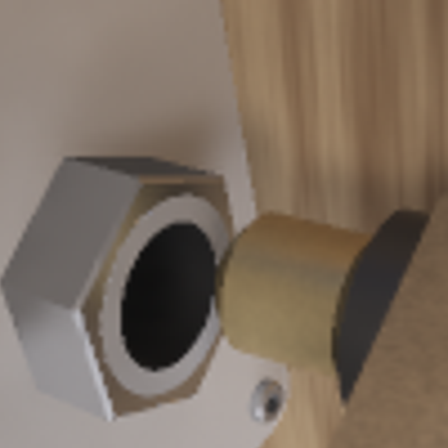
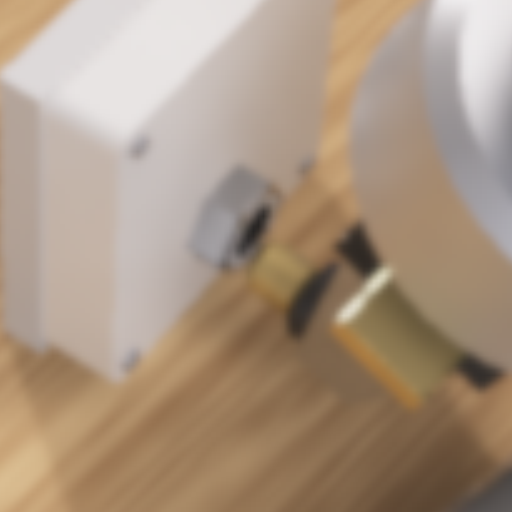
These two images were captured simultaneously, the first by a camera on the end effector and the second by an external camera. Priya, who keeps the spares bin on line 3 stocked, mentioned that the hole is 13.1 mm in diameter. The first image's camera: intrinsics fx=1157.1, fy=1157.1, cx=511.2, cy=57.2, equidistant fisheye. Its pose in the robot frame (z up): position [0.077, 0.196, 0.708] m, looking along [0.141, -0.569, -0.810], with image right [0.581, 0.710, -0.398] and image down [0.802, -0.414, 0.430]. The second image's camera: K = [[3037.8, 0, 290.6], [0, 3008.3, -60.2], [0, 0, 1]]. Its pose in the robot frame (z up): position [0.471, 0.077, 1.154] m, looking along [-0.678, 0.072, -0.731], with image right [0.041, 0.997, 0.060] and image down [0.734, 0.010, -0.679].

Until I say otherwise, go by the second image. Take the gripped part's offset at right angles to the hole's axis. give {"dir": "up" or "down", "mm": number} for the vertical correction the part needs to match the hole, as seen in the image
{"dir": "up", "mm": 4.8}
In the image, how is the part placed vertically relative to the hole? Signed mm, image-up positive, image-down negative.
-4.8 mm
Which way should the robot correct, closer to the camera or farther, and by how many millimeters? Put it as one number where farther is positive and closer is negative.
-4.4 mm
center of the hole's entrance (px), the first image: [170, 296]
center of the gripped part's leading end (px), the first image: [240, 277]
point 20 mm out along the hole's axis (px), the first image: [376, 361]
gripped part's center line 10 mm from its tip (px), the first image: [342, 304]
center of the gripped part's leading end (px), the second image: [258, 259]
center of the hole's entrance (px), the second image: [253, 230]
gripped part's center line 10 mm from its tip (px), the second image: [296, 286]
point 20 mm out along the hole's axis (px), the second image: [333, 277]
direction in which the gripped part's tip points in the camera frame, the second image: [-0.79, -0.52, 0.32]
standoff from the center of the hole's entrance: 2.7 mm
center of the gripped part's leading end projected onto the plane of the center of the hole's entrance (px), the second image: [247, 253]
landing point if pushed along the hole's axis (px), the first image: [216, 270]
